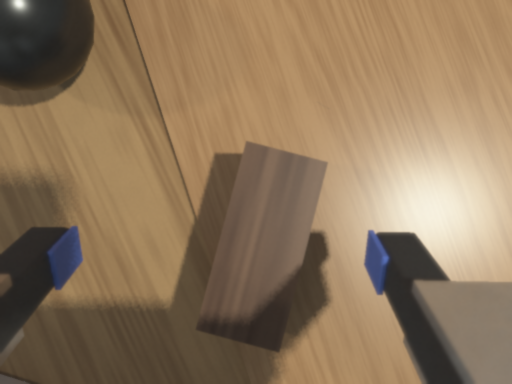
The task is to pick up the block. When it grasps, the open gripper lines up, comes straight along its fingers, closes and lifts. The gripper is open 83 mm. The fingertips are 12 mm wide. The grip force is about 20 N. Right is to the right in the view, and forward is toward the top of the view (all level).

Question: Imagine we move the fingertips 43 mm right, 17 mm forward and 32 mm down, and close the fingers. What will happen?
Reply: A finger hits the block on the way in.

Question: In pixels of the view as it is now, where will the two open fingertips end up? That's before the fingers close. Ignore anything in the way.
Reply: (234, 192) and (459, 195)
